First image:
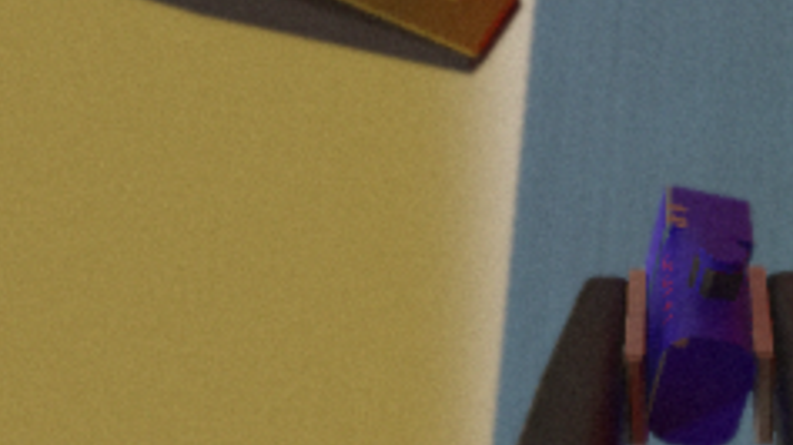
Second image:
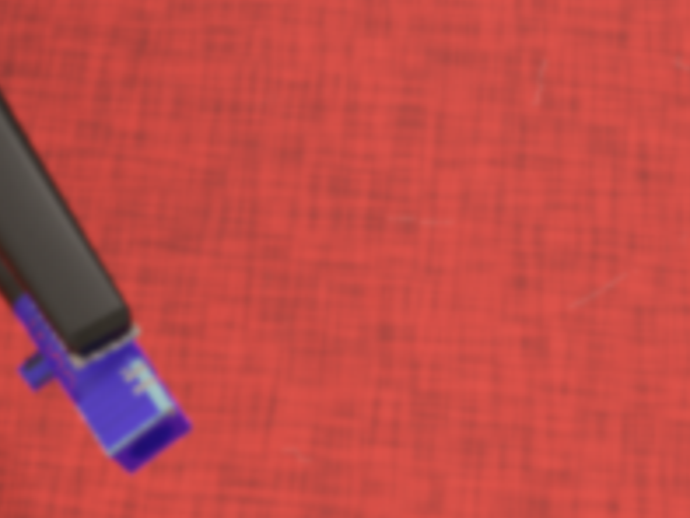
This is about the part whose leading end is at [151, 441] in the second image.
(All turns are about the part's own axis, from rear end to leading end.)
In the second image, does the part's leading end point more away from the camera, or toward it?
toward
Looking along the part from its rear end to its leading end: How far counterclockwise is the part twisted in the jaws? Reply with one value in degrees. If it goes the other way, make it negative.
-14.6
